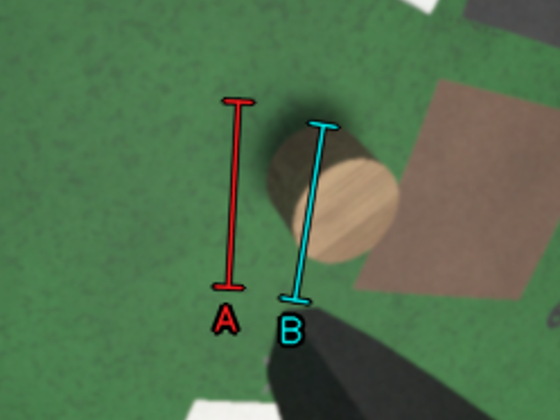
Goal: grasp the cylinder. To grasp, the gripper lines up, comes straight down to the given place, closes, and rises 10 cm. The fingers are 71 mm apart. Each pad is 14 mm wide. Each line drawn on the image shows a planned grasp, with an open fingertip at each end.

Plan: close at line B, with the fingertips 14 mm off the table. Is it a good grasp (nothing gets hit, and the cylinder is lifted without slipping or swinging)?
Yes.
